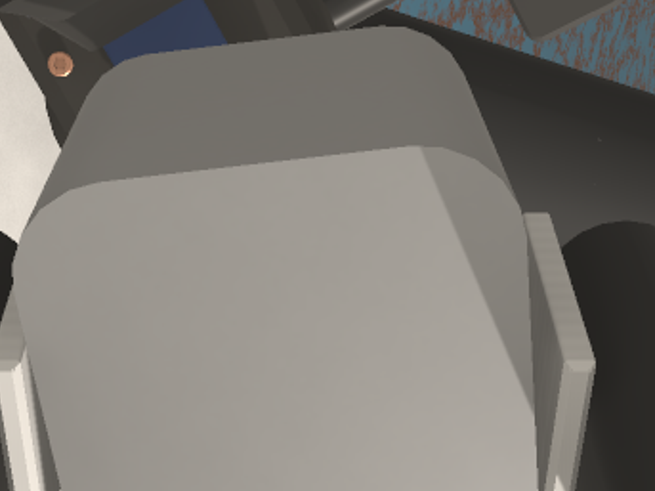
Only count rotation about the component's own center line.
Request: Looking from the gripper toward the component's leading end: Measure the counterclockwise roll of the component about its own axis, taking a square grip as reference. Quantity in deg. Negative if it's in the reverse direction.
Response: 7

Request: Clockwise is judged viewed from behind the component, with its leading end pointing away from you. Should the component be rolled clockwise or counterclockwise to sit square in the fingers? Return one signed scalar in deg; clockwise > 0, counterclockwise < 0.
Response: 7

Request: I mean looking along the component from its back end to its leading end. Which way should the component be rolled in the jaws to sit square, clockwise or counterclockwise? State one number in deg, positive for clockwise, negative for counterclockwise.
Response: 7
